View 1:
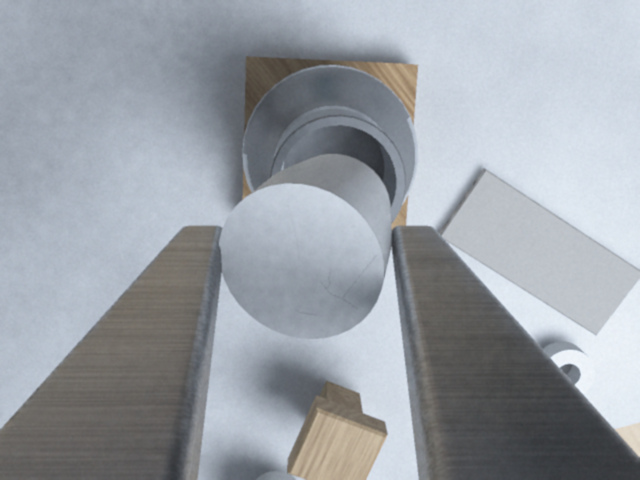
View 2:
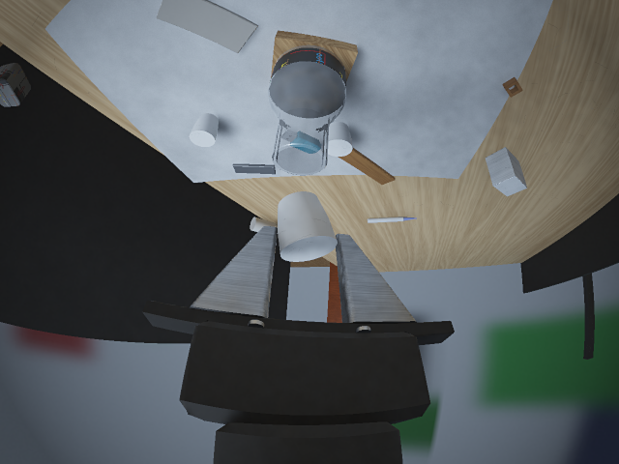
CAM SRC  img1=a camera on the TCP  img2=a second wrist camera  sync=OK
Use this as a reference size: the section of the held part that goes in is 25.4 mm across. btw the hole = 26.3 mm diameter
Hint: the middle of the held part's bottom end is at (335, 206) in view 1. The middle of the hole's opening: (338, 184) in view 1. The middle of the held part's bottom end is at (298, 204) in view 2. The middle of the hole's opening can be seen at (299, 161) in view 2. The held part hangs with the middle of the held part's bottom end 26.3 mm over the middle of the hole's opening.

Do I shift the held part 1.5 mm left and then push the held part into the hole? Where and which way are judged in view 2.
No. Swing the held part's rear end 16° left and 10° away from the camera, pivoting on its leading end. Then make that move, and push it straight in.
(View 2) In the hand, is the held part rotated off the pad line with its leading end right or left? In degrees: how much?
15° left
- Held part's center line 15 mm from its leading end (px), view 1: (316, 238)
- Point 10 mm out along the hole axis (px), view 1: (340, 191)
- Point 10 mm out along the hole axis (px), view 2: (297, 176)
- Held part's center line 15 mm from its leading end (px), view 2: (304, 229)
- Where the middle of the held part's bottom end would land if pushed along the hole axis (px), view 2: (302, 161)
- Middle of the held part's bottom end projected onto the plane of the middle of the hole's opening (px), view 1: (331, 185)
